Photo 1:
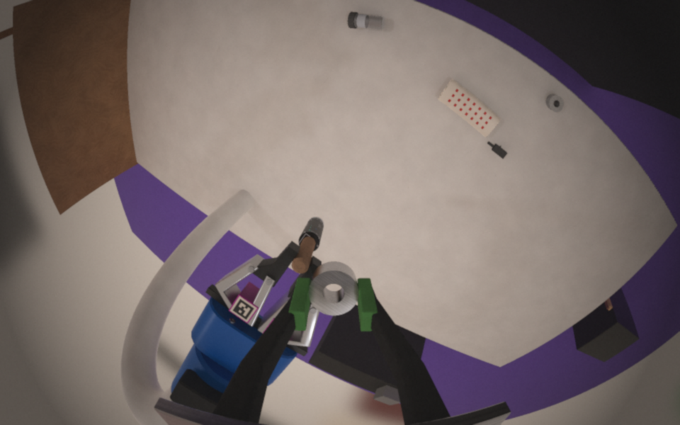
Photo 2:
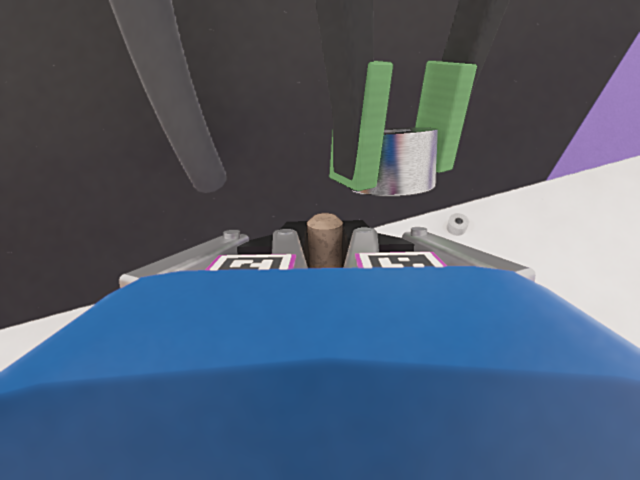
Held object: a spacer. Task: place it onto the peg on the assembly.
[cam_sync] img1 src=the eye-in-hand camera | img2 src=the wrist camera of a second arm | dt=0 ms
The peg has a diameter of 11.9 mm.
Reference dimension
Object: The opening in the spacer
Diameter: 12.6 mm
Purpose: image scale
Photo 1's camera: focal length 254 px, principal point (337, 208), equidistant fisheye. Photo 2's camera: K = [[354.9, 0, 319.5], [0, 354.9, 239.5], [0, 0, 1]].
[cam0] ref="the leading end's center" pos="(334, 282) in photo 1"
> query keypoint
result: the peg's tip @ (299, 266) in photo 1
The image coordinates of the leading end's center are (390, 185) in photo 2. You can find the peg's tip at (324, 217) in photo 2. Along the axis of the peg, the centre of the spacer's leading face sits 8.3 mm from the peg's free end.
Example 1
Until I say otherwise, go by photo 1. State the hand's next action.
Swing the spacer's rear end 4° farther from the camera, pivoting on its leading end. Move the spacer 24 mm left and 3 mm closer to the camera. Then push it straight on.
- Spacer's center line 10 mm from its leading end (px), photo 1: (333, 288)
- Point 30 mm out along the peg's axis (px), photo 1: (292, 286)
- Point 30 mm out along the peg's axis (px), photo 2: (323, 123)
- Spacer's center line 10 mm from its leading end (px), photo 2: (391, 156)
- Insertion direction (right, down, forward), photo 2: [0.02, 0.92, 0.40]
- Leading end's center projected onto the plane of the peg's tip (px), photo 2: (389, 208)
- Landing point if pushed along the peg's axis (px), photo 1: (334, 277)
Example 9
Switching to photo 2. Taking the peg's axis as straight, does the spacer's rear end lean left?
Yes
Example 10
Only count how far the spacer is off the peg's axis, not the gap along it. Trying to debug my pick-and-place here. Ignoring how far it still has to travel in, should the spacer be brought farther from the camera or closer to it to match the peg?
Closer
